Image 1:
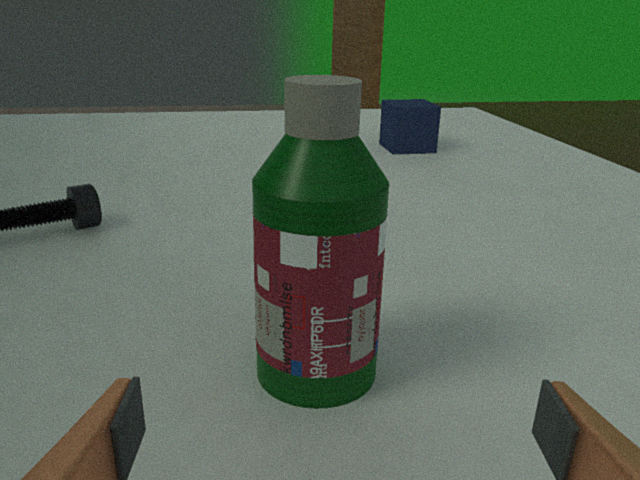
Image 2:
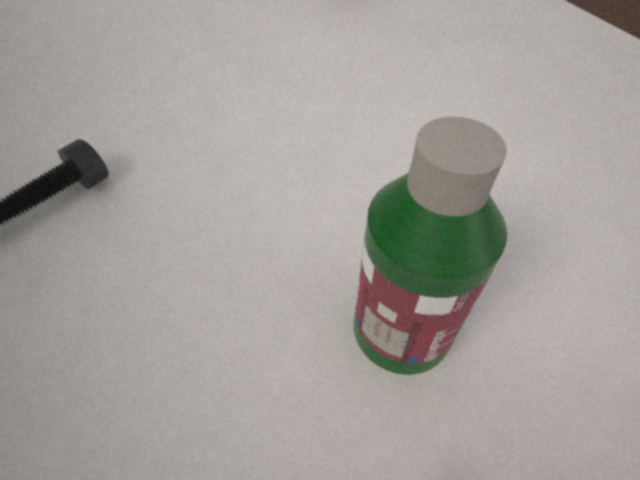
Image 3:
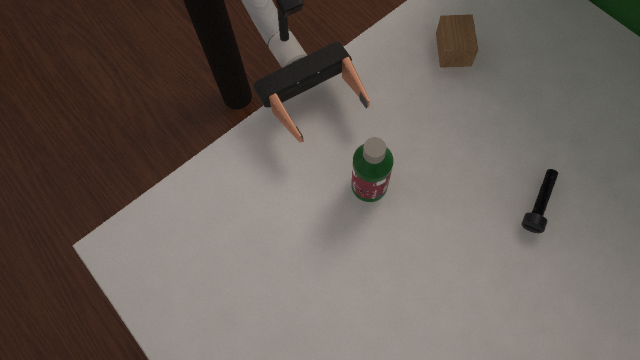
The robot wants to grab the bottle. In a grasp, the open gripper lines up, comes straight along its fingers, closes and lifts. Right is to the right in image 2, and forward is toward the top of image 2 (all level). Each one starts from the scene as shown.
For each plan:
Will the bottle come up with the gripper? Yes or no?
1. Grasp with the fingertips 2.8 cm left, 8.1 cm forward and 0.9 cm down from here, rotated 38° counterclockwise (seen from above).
Yes
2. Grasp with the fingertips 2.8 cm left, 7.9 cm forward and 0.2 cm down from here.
Yes
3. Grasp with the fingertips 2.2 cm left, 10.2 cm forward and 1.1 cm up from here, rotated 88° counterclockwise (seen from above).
No
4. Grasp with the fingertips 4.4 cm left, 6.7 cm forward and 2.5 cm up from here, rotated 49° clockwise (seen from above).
No
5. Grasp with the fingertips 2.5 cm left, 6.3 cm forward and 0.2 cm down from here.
No
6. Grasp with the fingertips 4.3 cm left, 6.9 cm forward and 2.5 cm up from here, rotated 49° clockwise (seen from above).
No
